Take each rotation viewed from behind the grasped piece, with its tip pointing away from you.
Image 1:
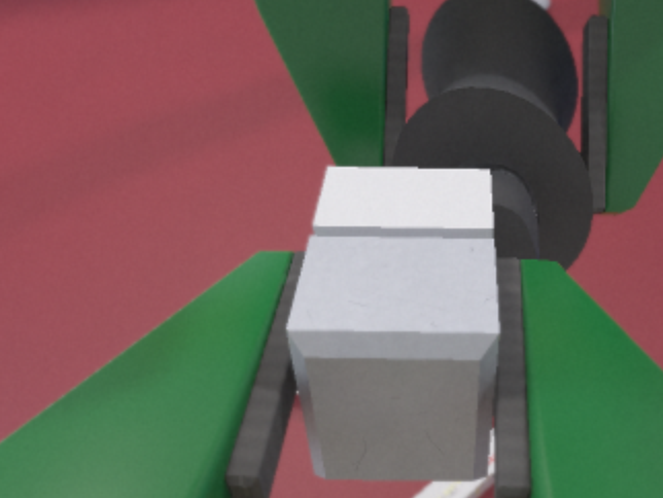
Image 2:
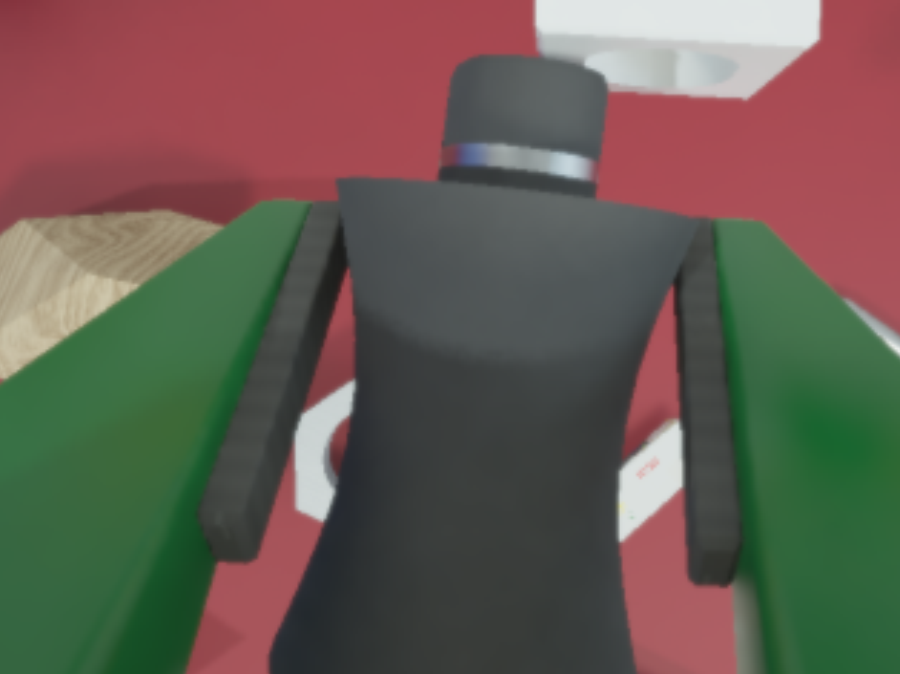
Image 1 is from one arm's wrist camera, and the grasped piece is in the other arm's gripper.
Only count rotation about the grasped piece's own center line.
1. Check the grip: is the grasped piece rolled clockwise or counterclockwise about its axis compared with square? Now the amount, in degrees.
clockwise, 22°

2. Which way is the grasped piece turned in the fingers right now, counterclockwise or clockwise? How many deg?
clockwise, 22°

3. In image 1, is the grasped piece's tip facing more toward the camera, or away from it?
toward
